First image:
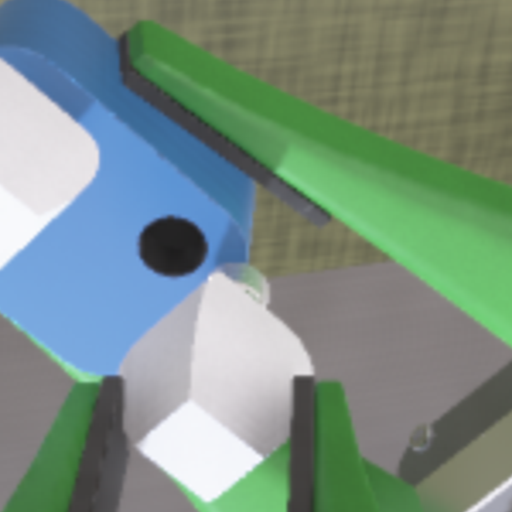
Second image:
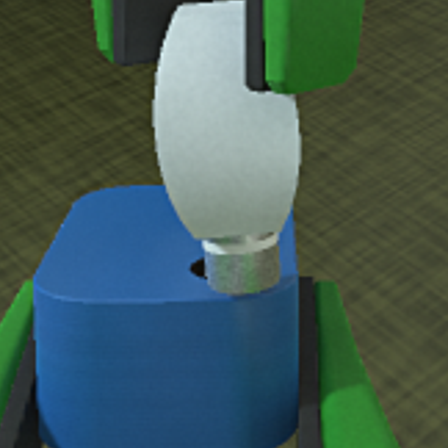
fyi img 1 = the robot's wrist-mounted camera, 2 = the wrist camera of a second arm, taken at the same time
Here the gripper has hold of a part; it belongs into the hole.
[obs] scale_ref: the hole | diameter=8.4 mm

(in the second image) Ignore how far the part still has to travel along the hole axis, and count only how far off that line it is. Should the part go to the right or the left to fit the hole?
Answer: It should go to the left.

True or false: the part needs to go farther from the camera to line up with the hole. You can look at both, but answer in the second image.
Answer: True

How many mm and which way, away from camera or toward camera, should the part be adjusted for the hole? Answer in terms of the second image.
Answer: 9.2 mm away from the camera.

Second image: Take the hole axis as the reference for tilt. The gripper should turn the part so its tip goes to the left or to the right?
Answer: So the tip goes to the left.

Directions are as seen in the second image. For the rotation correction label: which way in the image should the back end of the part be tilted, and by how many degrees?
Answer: Right, 5°

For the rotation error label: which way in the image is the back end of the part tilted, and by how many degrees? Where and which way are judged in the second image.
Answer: Left, 5°
